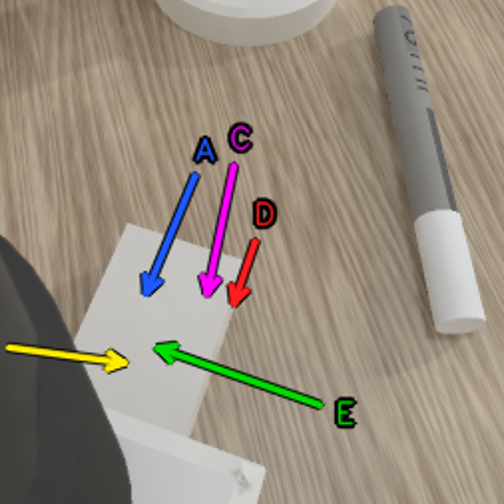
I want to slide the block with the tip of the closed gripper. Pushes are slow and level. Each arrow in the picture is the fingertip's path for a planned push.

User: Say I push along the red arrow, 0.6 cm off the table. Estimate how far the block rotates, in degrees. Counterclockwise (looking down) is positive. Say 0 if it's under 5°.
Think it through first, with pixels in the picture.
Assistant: The push goes from [255, 241] to [233, 303].
In the picture, it goes mostly down.
The center of mass is at [151, 342]. Projected to the push's height, it's at [152, 347].
The push's line passes right of the center of mass.
Pushing down, right of the center of mass, turns it clockwise.
Answer: -9
